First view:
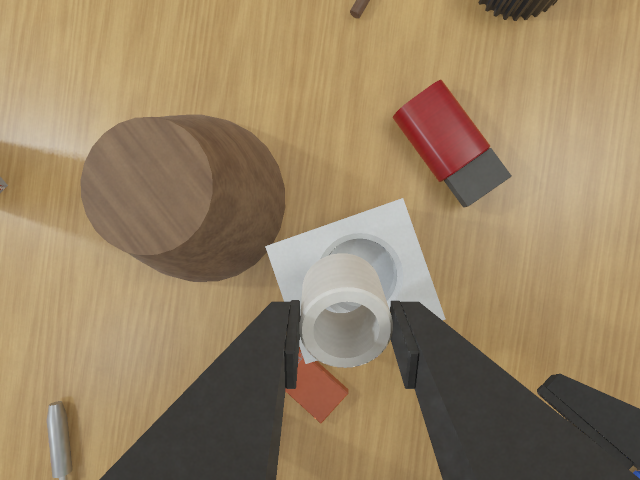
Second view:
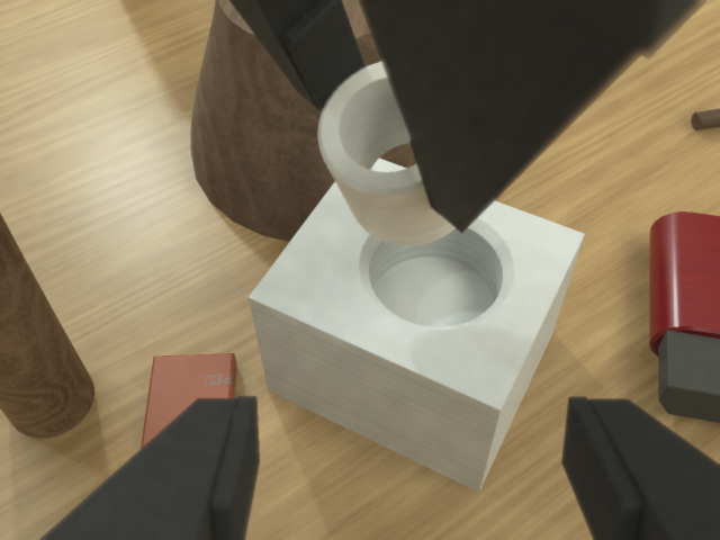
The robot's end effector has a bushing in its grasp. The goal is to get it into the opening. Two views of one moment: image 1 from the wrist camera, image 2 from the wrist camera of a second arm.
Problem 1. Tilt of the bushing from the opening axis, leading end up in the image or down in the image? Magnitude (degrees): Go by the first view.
Up, 20°
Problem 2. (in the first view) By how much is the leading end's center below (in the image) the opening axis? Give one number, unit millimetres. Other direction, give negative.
2.1
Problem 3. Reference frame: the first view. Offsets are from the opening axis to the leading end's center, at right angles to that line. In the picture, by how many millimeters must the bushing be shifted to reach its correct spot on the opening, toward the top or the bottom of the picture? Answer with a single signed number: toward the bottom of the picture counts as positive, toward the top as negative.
-2.1 mm
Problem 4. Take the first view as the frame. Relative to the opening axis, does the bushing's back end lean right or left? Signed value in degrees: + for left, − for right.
-5
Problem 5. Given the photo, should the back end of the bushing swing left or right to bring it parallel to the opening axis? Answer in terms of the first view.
Left
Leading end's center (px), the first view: (341, 289)
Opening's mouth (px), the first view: (359, 276)
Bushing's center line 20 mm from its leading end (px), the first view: (345, 324)
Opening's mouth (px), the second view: (436, 265)
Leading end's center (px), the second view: (411, 184)
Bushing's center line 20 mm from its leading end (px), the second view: (394, 132)
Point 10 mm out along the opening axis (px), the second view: (439, 233)
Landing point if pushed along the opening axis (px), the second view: (408, 253)
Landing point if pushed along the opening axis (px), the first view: (343, 281)
